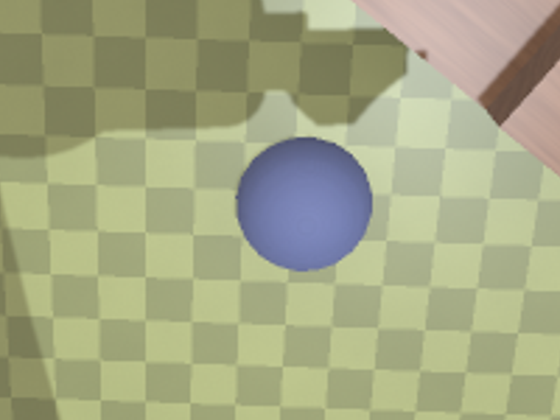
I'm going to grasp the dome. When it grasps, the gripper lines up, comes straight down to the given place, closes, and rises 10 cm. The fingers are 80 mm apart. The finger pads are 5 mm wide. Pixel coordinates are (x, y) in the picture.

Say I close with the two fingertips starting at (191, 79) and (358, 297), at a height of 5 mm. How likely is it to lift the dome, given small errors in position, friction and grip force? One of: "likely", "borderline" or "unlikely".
borderline
